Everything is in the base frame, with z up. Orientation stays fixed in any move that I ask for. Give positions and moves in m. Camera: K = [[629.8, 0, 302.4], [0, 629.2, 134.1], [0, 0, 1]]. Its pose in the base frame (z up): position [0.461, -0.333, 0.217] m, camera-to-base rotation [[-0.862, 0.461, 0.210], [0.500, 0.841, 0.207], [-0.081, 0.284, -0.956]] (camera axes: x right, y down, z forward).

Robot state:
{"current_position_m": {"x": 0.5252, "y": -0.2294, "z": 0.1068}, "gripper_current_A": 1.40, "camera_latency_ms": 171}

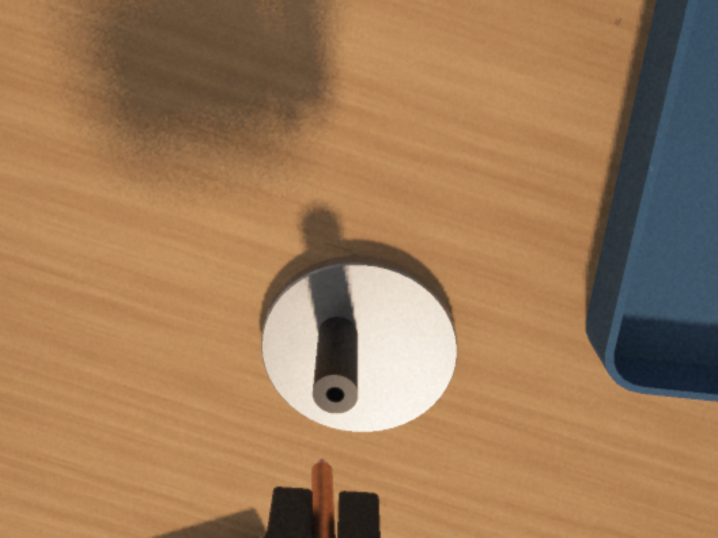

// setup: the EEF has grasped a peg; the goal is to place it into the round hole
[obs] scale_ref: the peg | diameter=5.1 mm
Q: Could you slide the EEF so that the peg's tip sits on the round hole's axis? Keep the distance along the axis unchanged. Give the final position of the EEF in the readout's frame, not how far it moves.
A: {"x": 0.5241, "y": -0.2263, "z": 0.1068}

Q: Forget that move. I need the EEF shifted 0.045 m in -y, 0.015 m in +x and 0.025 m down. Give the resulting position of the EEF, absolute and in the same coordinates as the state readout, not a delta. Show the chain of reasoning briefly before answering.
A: Now at {"x": 0.5252, "y": -0.2294, "z": 0.1068}
Move by {"x": 0.0150, "y": -0.0450, "z": -0.0250}
x: 0.5252 + 0.0150 = 0.5402
y: -0.2294 - 0.0450 = -0.2744
z: 0.1068 - 0.0250 = 0.0818
Final answer: {"x": 0.5402, "y": -0.2744, "z": 0.0818}
